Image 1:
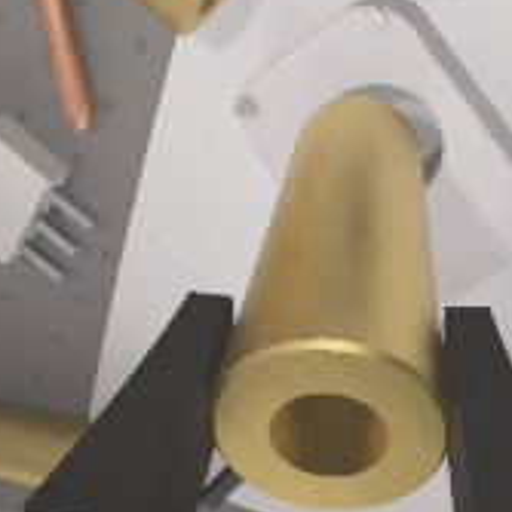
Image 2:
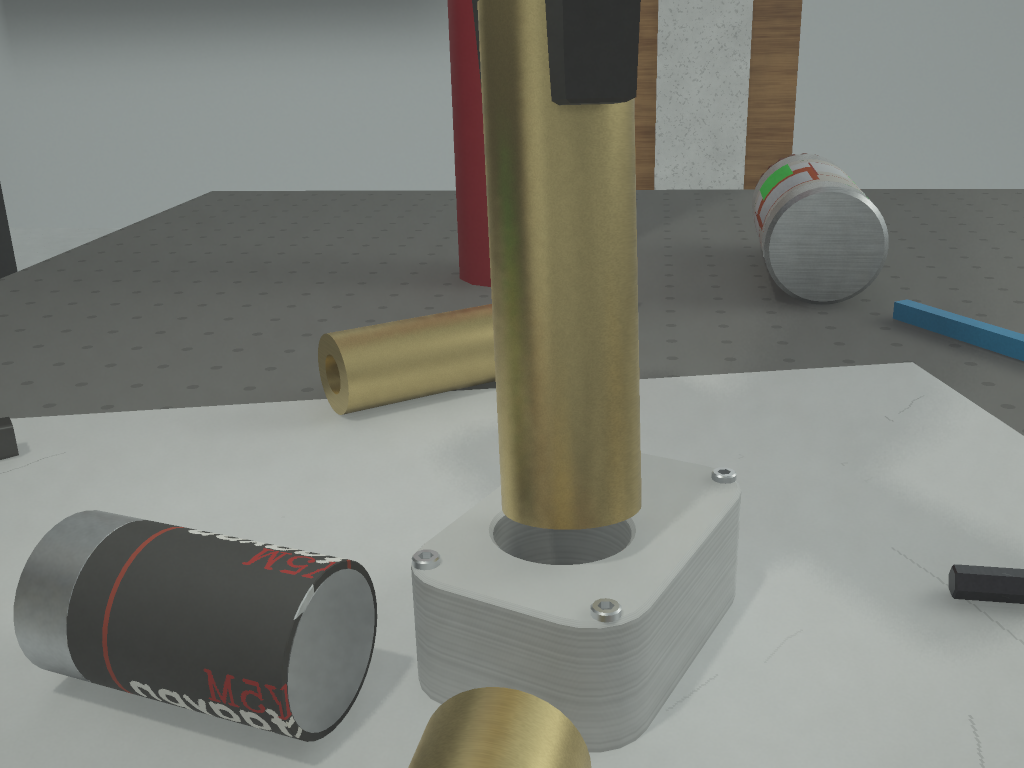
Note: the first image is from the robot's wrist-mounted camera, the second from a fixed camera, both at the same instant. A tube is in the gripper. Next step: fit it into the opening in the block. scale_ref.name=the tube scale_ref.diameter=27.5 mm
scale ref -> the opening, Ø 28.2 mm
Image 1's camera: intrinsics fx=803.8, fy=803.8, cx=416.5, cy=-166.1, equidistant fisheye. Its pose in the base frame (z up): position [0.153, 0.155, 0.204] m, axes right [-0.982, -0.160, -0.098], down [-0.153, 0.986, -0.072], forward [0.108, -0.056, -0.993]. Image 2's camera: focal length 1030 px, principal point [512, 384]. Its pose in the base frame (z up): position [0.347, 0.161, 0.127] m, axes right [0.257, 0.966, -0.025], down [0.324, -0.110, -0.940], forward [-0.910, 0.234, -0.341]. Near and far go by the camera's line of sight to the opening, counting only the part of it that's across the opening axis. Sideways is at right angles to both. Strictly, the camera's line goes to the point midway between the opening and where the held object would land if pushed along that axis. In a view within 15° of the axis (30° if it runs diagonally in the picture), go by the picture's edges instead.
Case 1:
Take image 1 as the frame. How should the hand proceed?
Swing the tube's tail end 7.7° left, pivoting on its tip. Move the tube 3.7 mm right and 1.8 mm towards the camera. Then slide it straight in.
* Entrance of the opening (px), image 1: [381, 145]
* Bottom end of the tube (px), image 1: [358, 154]
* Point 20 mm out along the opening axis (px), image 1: [367, 174]
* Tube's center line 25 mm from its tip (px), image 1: [353, 199]
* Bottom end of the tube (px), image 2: [571, 505]
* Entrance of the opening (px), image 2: [562, 528]
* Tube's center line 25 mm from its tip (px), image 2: [567, 381]
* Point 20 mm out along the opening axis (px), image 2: [561, 437]
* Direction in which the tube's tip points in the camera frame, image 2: [0.04, 0.98, 0.21]
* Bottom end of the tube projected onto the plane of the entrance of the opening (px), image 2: [571, 536]
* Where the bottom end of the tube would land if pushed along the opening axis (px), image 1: [363, 144]
